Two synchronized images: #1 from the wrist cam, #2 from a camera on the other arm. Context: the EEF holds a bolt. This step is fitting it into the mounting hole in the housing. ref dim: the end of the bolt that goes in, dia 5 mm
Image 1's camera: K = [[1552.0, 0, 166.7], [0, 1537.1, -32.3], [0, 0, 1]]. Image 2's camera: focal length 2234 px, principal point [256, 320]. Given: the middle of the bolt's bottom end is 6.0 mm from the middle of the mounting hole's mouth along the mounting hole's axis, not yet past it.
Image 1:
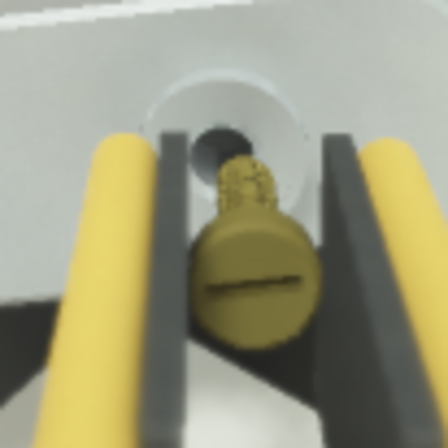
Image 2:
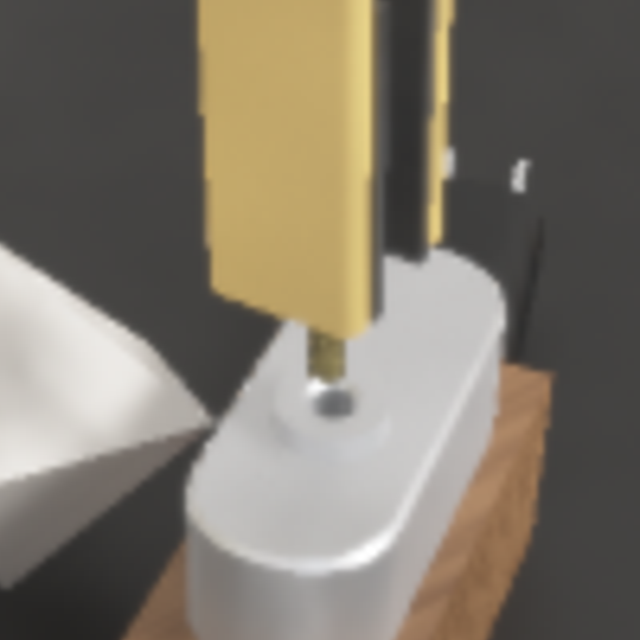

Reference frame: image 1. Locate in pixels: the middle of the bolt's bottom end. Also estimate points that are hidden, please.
[245, 184]

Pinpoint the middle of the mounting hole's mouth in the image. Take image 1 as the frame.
[222, 161]

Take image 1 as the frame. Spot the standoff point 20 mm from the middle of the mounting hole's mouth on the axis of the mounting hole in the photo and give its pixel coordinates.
[217, 242]

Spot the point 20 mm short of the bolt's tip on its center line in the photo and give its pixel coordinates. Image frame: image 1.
[254, 280]

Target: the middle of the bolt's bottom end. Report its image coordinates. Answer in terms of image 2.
[326, 371]

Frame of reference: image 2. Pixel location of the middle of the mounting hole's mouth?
[332, 398]

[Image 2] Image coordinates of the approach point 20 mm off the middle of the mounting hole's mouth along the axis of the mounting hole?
[338, 274]

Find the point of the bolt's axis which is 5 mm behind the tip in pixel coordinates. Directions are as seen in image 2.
[326, 341]

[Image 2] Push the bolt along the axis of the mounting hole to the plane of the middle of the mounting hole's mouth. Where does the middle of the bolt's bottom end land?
[324, 407]

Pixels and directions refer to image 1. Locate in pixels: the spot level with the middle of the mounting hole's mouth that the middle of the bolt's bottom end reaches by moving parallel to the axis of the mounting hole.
[245, 162]

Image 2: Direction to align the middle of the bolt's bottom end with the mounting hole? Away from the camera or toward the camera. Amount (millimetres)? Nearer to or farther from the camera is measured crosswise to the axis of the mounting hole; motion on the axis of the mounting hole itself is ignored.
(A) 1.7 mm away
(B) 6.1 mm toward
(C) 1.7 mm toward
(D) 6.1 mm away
A

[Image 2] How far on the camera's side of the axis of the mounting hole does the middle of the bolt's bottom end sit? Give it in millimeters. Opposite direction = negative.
1.7

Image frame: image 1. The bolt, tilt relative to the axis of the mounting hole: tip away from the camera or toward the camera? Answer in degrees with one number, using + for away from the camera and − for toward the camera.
-1.3
